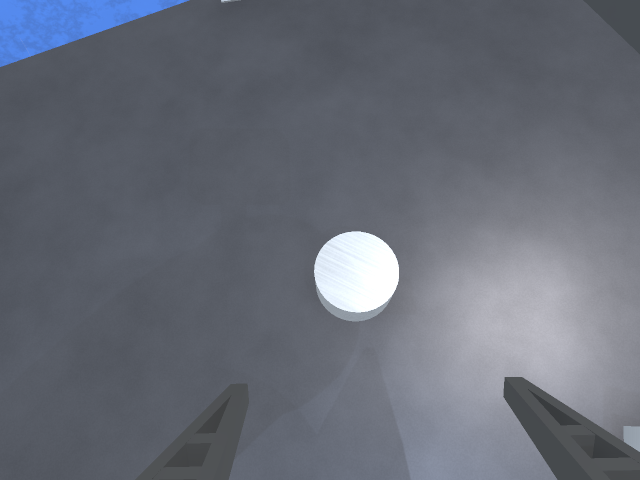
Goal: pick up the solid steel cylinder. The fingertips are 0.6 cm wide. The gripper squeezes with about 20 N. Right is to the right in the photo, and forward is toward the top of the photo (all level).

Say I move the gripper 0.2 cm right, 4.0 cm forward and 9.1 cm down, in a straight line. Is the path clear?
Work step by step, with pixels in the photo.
Path of the gripper's tip: (375, 390) to (359, 314)
Height above the table: 11.0 cm to 1.9 cm
Nothing is in the way.
Answer: Yes.

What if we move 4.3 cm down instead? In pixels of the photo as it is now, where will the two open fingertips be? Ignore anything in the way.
(269, 397) and (459, 393)

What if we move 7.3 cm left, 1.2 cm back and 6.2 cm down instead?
(94, 432) and (266, 428)

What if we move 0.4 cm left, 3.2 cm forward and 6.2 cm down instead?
(269, 322) and (428, 318)

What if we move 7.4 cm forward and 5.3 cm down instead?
(280, 225) and (433, 220)

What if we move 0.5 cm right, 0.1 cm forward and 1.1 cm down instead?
(272, 391) and (508, 386)

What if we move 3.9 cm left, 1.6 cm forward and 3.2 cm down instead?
(160, 348) and (353, 343)

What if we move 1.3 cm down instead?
(256, 394) and (488, 389)
